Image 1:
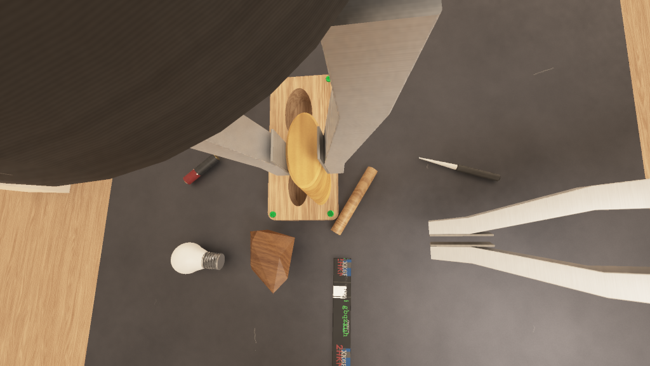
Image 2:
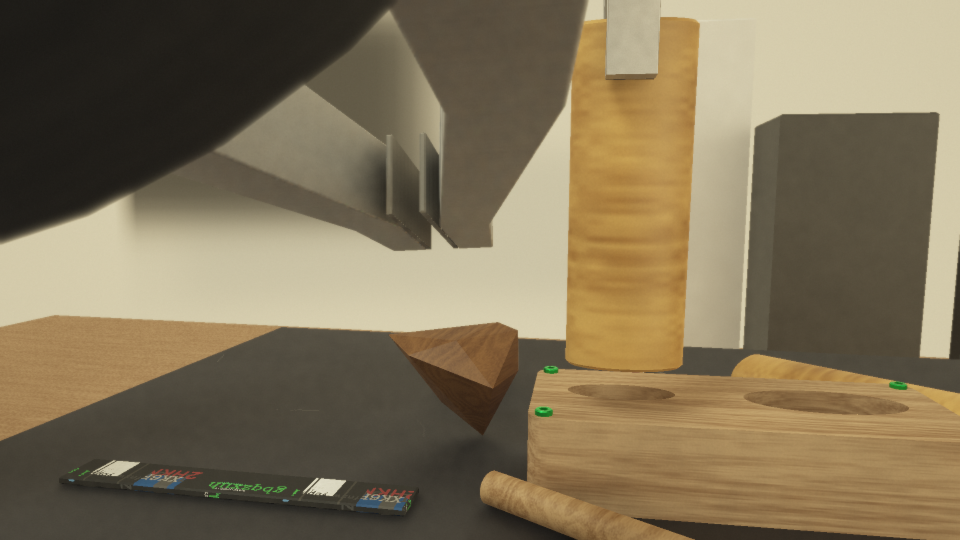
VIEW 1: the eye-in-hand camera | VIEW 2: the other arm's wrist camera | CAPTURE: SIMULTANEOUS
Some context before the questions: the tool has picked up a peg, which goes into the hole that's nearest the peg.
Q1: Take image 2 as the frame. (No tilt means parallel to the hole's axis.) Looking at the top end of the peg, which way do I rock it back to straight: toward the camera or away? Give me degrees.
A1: Away from the camera, 3°
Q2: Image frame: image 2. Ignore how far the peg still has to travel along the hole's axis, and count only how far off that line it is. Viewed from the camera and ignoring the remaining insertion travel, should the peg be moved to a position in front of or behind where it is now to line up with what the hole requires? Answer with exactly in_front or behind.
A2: behind
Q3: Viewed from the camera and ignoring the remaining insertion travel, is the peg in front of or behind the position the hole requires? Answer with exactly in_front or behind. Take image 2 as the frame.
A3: in_front
